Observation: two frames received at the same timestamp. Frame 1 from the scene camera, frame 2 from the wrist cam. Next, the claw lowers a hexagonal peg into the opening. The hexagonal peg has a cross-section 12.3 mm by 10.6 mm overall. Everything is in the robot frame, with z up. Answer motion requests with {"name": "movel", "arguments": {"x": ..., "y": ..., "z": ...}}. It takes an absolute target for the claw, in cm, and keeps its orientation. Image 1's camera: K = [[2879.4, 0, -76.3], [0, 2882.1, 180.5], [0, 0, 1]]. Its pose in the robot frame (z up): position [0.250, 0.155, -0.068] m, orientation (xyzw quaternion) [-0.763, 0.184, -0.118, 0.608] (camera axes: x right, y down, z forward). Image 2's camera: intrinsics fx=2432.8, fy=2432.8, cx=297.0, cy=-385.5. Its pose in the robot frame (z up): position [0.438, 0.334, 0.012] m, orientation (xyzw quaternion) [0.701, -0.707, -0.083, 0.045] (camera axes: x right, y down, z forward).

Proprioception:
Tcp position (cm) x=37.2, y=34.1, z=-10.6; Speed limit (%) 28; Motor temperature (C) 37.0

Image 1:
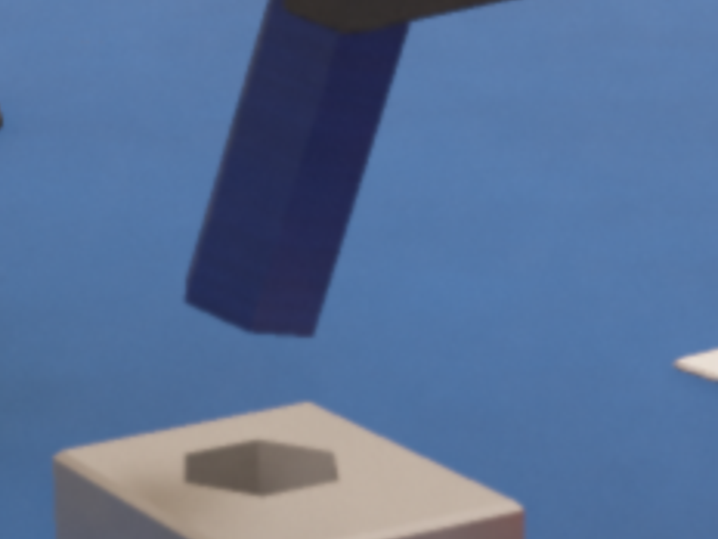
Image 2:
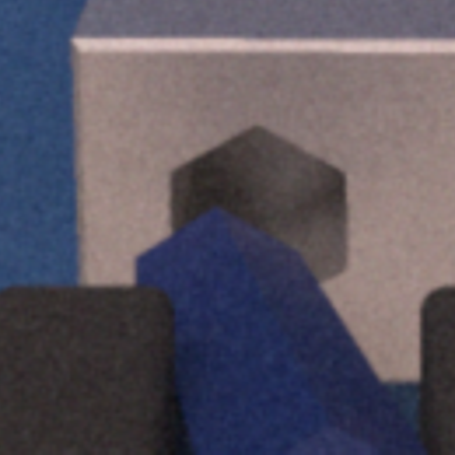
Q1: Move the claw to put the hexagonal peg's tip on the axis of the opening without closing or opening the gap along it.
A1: {"name": "movel", "arguments": {"x": 37.2, "y": 33.9, "z": -10.6}}
